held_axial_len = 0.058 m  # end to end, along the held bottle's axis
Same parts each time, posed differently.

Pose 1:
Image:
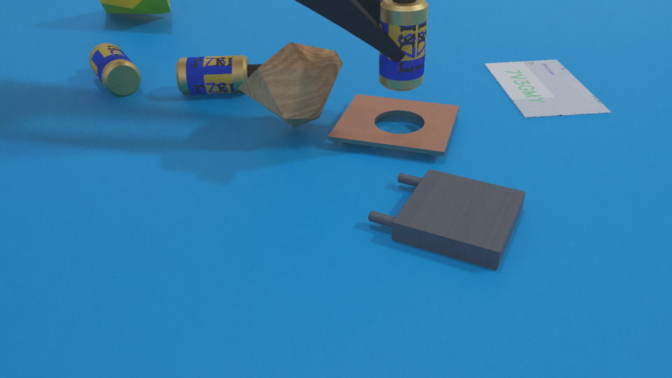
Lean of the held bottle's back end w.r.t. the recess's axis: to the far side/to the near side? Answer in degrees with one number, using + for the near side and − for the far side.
0.0

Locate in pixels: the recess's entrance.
[399, 121]

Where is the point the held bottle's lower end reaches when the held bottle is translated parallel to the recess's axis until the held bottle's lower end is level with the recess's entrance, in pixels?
[399, 121]

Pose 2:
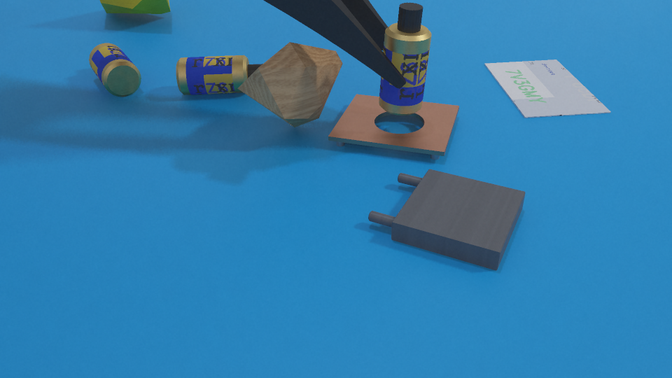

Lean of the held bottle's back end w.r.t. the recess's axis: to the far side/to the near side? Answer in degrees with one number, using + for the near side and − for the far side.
0.8

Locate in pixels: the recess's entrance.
[399, 121]

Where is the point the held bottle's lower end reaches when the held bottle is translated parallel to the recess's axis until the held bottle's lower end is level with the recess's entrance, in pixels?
[399, 121]

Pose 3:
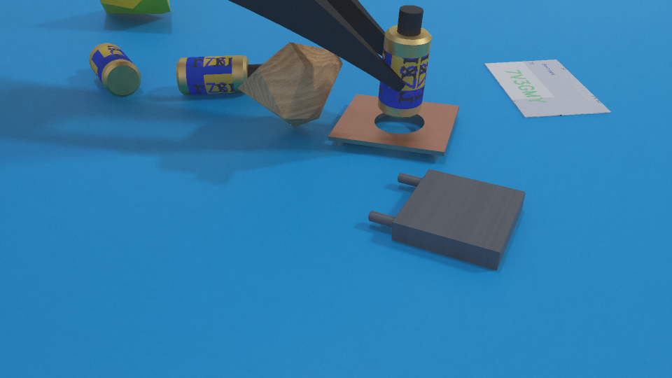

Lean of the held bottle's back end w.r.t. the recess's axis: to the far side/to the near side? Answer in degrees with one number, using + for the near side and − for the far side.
2.5

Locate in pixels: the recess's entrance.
[399, 121]

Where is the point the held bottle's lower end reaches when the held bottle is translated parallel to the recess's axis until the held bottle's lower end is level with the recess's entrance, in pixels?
[398, 123]

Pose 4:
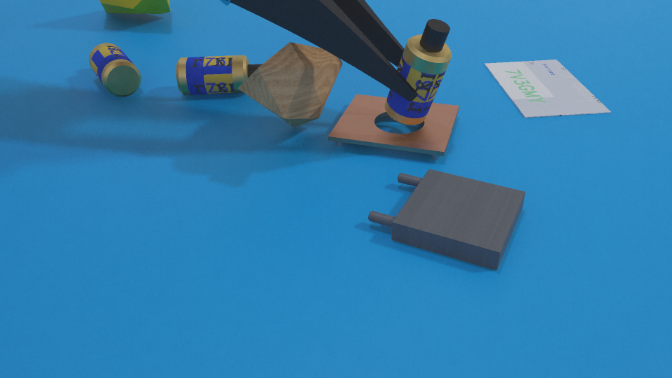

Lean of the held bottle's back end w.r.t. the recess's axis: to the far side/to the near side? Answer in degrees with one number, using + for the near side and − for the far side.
10.3

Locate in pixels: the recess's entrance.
[399, 121]

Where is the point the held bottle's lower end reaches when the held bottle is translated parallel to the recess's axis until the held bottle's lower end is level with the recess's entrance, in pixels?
[403, 122]

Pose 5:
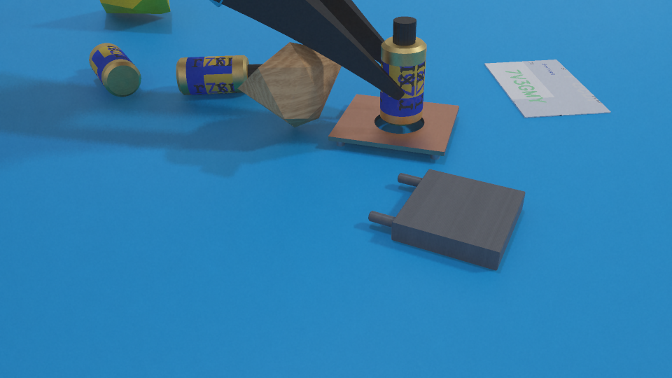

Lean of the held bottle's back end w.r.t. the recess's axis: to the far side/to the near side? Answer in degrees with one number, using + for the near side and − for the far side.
0.0

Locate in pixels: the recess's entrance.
[399, 121]

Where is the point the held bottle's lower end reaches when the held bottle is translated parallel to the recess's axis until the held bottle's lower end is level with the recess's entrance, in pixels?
[400, 118]

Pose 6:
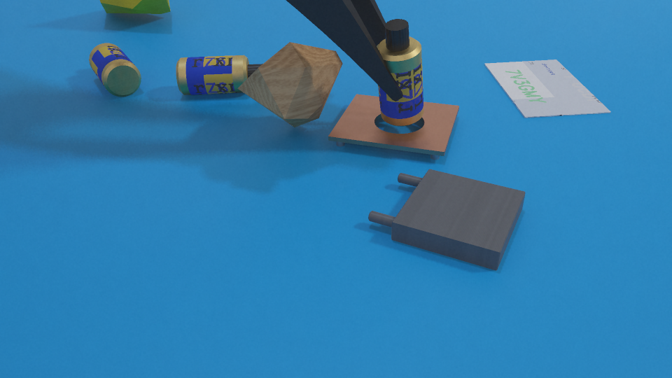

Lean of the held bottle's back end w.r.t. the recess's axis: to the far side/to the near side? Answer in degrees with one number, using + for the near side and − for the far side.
10.0

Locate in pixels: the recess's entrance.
[399, 121]

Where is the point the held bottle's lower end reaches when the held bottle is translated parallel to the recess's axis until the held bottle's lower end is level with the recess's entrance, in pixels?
[402, 120]

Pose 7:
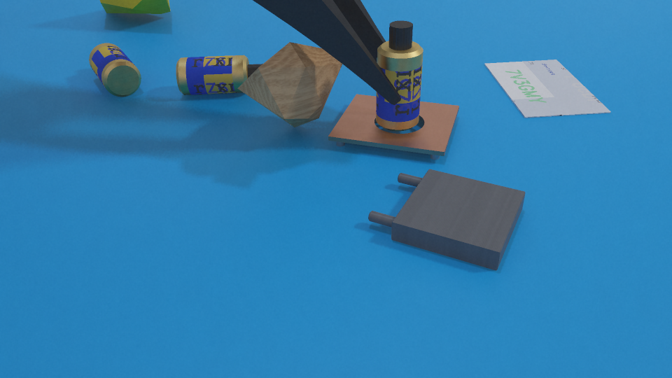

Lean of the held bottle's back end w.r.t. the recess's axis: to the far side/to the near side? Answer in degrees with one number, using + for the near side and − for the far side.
0.0

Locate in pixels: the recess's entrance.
[399, 121]

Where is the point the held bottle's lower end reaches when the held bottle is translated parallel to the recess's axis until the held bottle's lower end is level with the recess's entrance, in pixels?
[397, 122]

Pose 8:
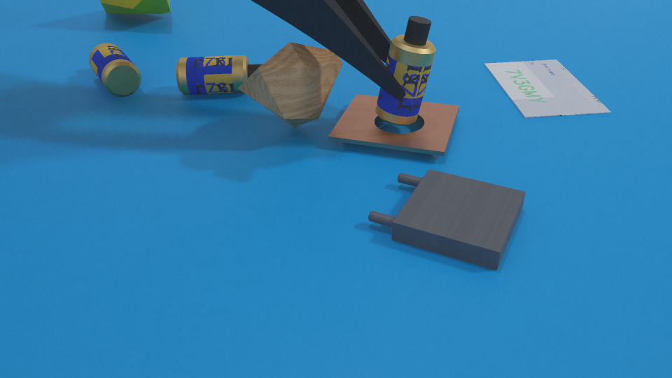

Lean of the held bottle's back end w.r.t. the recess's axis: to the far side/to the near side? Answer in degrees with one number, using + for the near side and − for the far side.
-2.1

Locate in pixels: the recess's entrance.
[399, 121]

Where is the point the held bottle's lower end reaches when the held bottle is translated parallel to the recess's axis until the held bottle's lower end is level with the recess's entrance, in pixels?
[395, 120]
